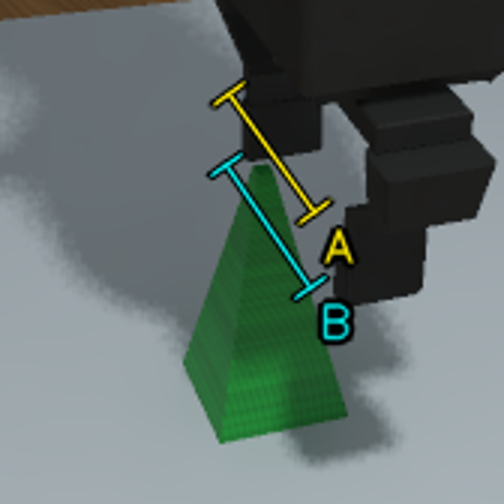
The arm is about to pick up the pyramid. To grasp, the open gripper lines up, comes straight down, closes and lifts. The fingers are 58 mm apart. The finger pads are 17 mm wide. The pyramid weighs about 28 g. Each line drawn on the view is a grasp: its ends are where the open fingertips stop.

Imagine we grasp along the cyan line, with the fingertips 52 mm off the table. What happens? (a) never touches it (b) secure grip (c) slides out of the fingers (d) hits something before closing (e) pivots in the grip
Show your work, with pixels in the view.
Open fingertips: [226, 165] and [310, 287]
Way in: clear.
The fingers overlap it by 14 mm from their tips.
Width at the pads: 10 mm
Once gripped, the pads press on it about 15° from head-on.
Weight: about 28 g
Center of mass: [263, 333], 0 mm horizontally from the middle of where it's gripped
The pads can hold that.
Answer: b
